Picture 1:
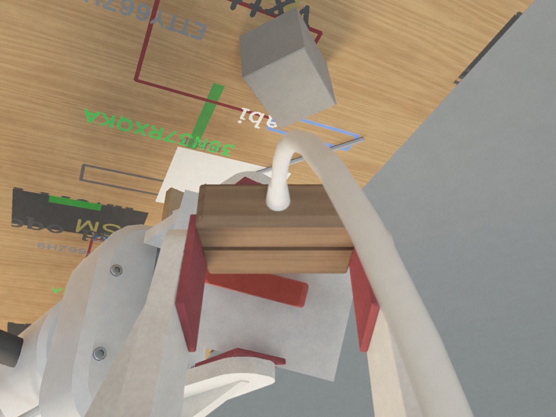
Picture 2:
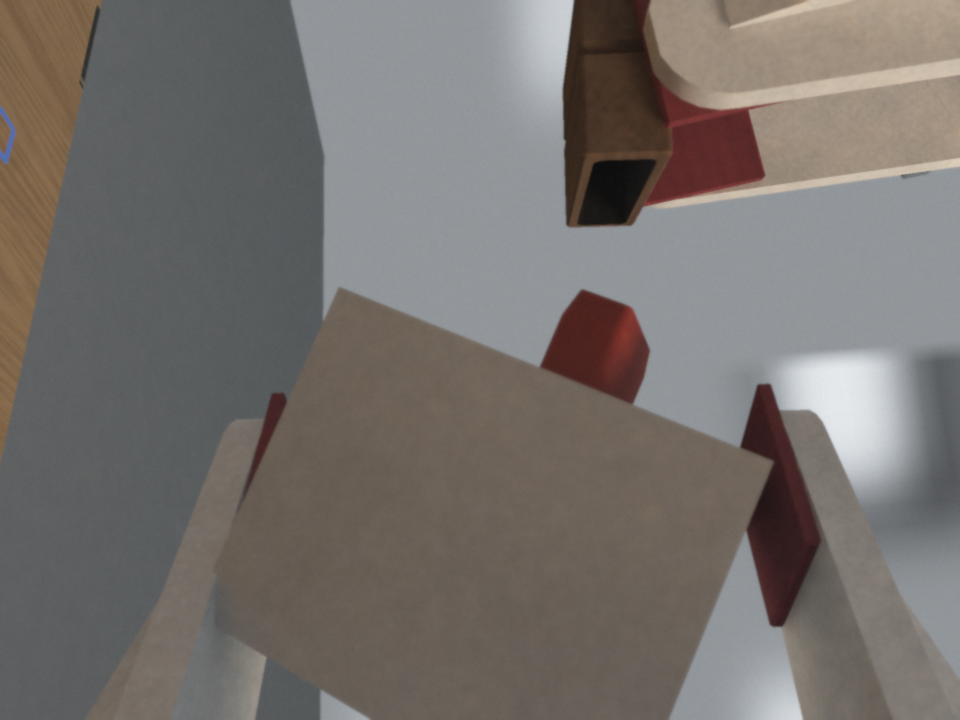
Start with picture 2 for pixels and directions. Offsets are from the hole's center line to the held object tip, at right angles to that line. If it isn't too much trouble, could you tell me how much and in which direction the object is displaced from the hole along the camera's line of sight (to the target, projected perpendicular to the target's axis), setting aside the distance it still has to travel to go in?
6.4 mm toward the camera
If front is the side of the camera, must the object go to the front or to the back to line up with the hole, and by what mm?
To the back, 6.4 mm.
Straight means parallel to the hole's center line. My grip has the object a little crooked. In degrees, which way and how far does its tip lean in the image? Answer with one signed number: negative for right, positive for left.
-24°
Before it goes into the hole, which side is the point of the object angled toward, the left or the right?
It's angled toward the right.
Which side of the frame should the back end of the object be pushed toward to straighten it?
Right
